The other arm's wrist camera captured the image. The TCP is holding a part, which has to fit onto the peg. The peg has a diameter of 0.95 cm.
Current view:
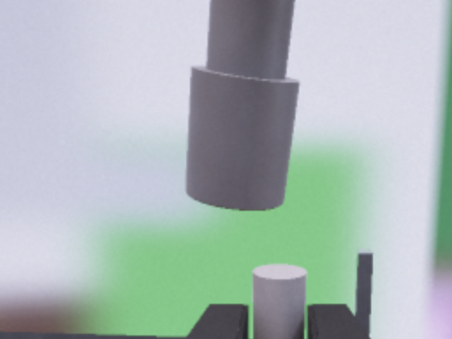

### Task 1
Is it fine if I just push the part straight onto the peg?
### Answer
Not yet. Tilt the part's tail end 6 deg left and 5 deg away from the camera, pivoting on its leading end. Move the part 7.9 mm right and 9.3 mm towards the camera. Then push it straight on.
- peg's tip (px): (279, 271)
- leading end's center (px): (234, 196)
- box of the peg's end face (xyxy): [252, 264, 306, 279]
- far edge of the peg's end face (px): (278, 264)
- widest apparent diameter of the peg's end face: 54 px
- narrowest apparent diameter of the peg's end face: 15 px
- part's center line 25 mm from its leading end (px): (249, 40)
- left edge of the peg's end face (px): (252, 271)
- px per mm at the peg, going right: 5.7
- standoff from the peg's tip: 11.3 mm
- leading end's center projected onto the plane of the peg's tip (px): (236, 257)
